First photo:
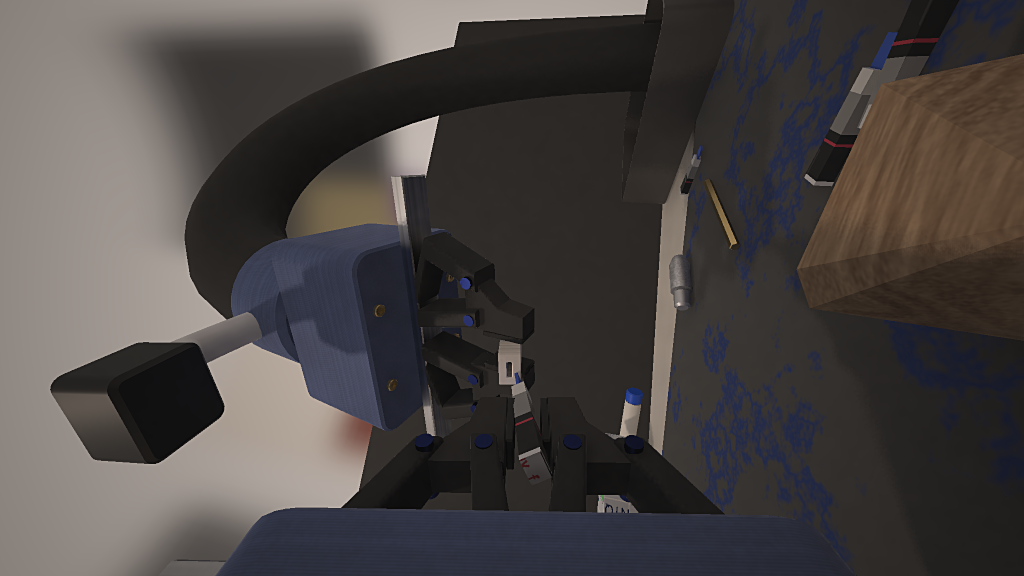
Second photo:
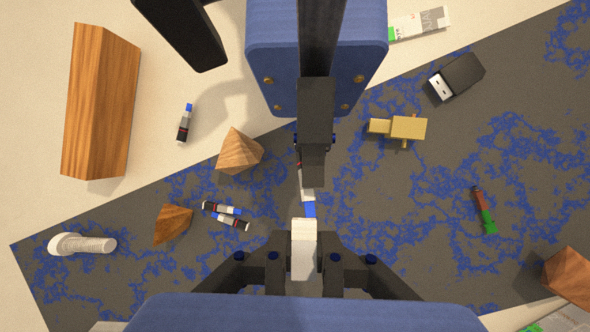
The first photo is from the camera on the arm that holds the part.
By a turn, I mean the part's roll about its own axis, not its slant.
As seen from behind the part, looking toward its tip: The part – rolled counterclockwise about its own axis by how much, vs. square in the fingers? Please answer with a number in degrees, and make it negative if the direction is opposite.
21

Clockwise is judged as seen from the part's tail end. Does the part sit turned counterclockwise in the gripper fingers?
Yes

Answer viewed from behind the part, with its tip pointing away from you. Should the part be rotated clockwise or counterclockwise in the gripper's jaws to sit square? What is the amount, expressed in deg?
21 degrees clockwise

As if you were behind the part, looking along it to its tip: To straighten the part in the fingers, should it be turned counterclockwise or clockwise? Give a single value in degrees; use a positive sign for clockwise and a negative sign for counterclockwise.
21
